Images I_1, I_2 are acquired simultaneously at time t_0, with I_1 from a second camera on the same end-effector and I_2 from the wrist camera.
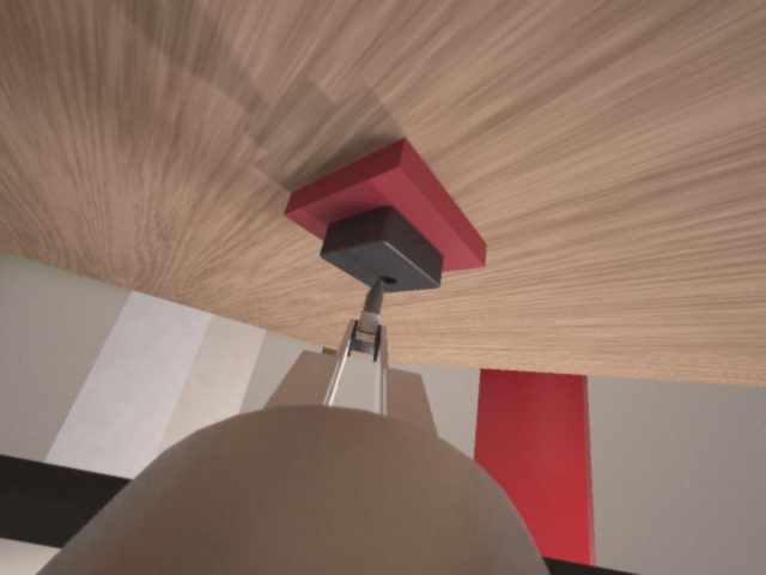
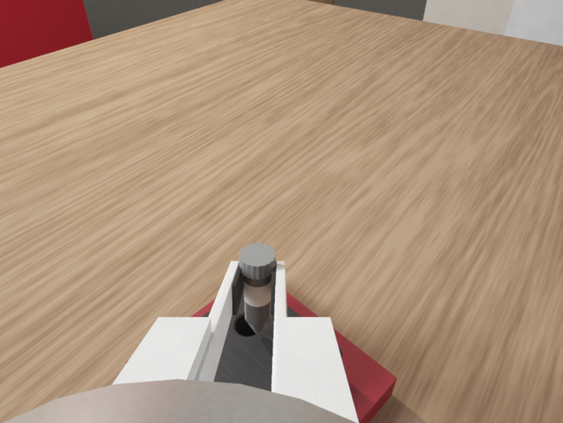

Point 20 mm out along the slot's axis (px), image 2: (246, 296)
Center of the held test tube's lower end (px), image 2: (258, 331)
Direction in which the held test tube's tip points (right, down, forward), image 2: [-0.02, 0.82, 0.57]
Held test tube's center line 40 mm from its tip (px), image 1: (363, 343)
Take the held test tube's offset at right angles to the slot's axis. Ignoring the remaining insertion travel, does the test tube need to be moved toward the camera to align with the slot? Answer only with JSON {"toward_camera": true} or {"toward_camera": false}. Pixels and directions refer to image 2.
{"toward_camera": false}
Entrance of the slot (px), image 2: (248, 324)
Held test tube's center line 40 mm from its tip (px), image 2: (257, 264)
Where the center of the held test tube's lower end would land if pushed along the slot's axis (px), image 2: (258, 334)
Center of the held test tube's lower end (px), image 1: (379, 279)
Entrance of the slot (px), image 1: (386, 280)
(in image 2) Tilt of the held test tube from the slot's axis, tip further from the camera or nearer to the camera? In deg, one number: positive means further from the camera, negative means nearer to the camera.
-4.8
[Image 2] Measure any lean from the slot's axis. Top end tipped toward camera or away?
away
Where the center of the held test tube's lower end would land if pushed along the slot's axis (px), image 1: (380, 275)
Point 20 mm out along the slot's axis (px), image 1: (380, 310)
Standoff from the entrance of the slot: 2.5 mm
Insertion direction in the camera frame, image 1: [0.19, -0.92, 0.34]
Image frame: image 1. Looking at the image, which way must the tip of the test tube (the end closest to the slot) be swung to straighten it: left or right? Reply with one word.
left
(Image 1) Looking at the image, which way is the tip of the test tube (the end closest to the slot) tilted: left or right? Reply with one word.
right
